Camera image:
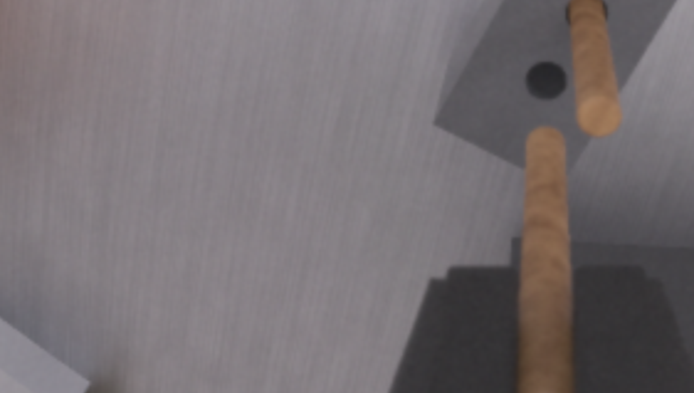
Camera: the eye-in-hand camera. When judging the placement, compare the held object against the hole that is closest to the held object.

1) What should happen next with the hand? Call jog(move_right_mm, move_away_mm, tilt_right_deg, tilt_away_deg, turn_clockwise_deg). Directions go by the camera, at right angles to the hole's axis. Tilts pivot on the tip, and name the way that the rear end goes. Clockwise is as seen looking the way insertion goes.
jog(0.1, -0.4, 0, 0, 0)
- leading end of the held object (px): [545, 142]
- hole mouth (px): [546, 80]
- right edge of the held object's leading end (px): [564, 142]
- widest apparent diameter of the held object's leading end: 38 px
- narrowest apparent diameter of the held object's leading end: 34 px
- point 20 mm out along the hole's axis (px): [546, 149]
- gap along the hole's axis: 17.4 mm
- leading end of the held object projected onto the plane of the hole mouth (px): [545, 84]
